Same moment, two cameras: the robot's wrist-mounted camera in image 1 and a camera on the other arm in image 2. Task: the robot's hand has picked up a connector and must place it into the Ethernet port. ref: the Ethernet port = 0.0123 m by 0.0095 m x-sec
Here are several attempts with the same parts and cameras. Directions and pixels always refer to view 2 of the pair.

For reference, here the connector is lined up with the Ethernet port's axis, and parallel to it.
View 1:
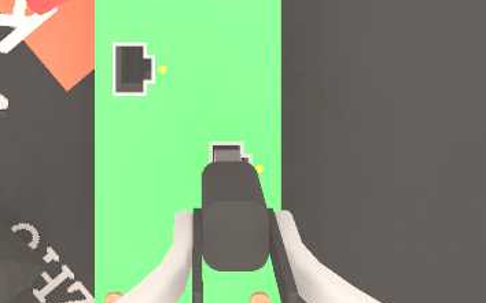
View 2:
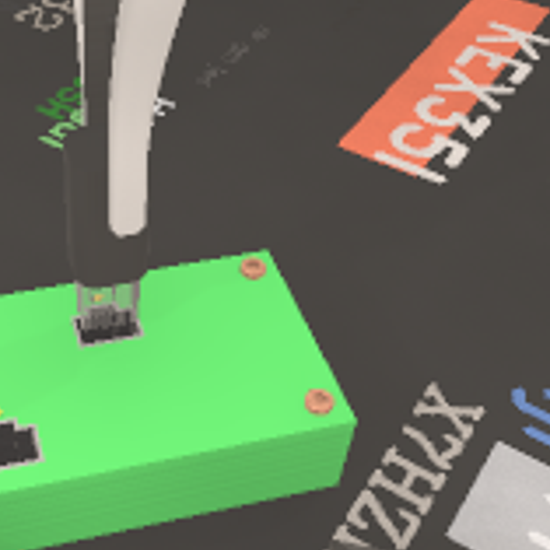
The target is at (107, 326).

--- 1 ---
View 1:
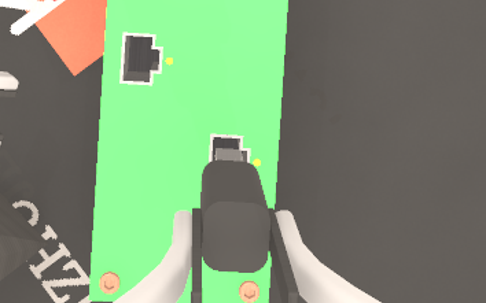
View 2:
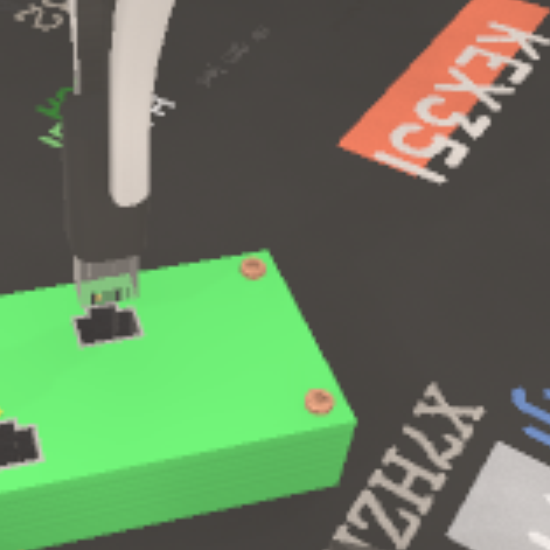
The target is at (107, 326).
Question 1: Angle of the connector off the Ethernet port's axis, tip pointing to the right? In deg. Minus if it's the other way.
0
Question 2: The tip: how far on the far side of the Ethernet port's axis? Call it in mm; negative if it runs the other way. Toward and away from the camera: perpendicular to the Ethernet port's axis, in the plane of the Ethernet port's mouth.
-0.1

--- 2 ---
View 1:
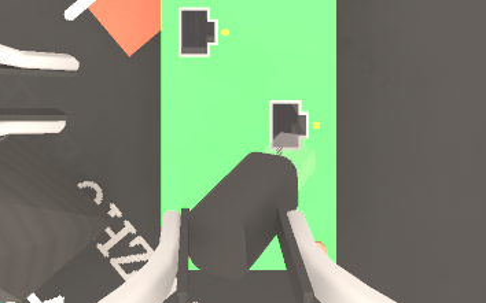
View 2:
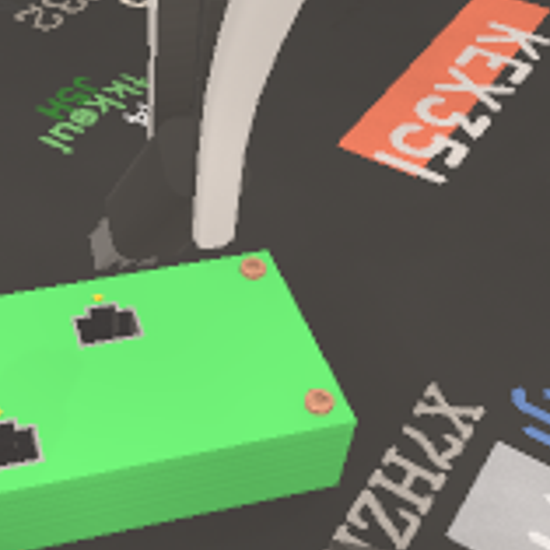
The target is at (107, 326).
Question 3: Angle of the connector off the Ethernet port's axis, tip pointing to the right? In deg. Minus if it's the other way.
-17
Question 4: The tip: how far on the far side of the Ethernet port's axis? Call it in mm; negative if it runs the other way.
0.6

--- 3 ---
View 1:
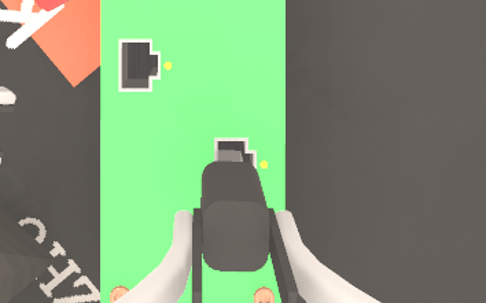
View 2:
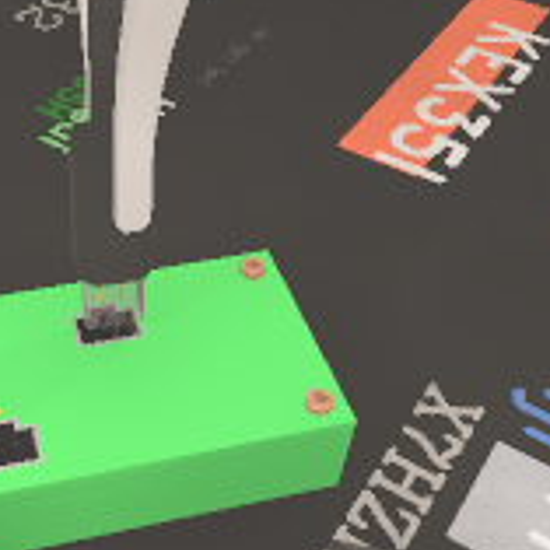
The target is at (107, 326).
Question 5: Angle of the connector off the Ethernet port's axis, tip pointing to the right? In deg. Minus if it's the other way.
0
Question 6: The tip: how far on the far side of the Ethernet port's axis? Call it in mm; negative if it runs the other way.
-1.1

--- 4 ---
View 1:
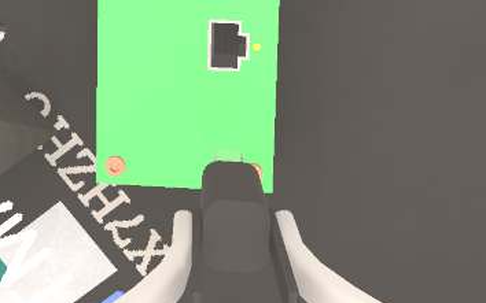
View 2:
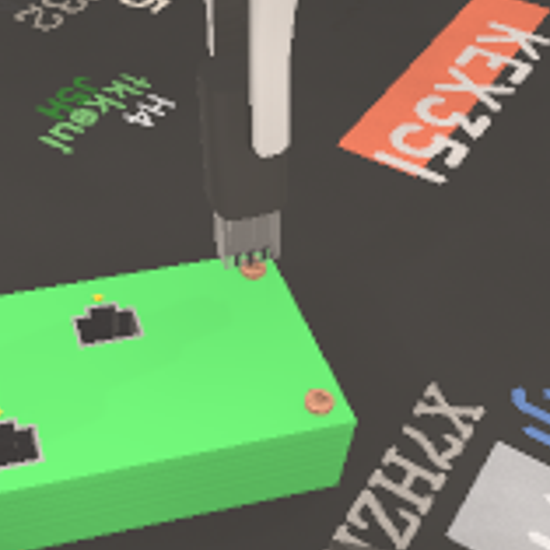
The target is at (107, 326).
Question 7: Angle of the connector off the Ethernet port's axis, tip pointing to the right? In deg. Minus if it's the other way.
7
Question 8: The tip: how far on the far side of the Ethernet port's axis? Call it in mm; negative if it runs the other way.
12.0

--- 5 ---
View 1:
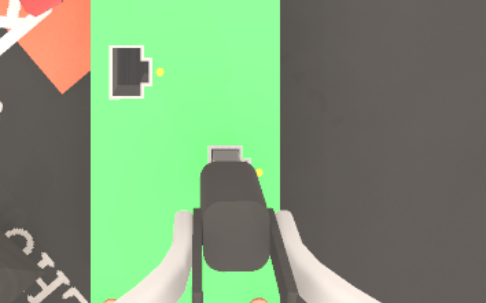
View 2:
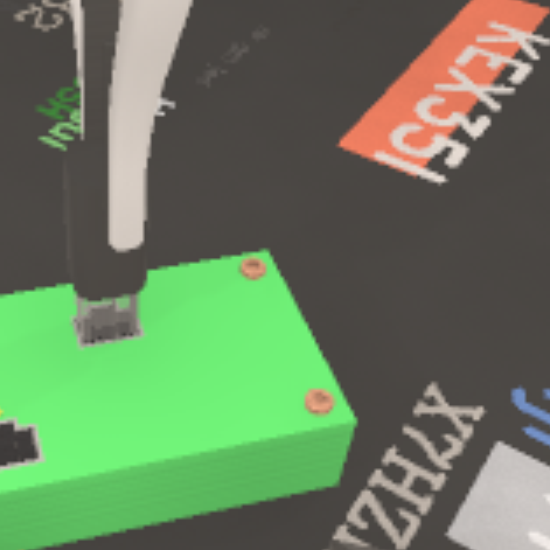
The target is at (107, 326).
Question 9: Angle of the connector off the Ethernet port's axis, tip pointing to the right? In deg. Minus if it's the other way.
0
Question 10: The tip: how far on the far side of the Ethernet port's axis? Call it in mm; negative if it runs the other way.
0.0
